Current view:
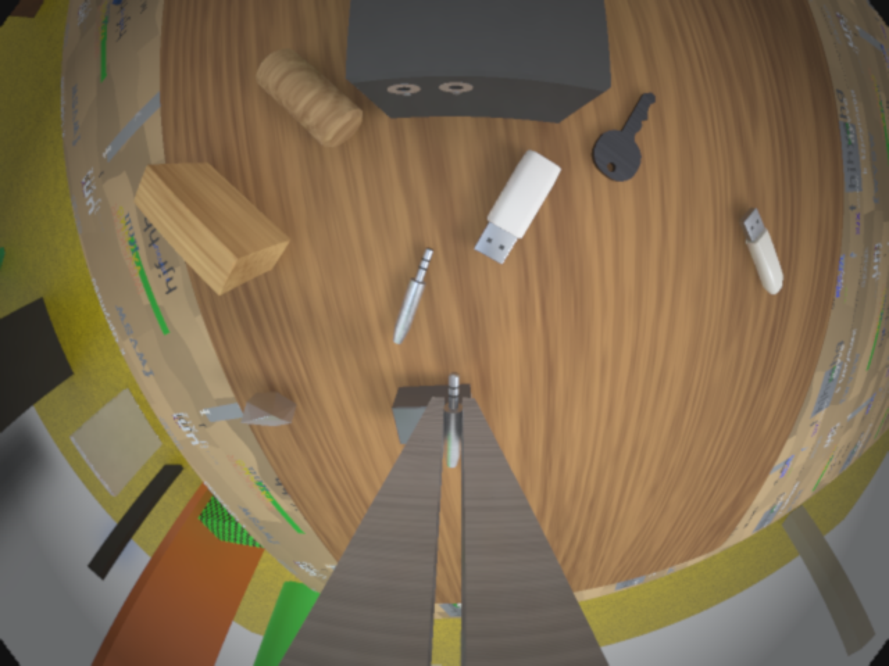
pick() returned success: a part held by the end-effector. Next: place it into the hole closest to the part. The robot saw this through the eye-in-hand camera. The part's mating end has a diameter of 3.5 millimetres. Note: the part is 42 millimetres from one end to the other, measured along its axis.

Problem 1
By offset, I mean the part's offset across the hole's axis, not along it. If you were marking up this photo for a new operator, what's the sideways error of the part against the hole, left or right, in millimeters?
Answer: Right, 0.6 mm
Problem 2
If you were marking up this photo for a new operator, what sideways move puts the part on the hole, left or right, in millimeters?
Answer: Left, 0.6 mm
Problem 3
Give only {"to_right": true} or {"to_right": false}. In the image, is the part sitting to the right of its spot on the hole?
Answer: {"to_right": true}
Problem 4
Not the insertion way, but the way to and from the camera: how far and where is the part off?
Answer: 4.0 mm too far from the camera
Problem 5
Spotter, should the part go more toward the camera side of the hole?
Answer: Yes
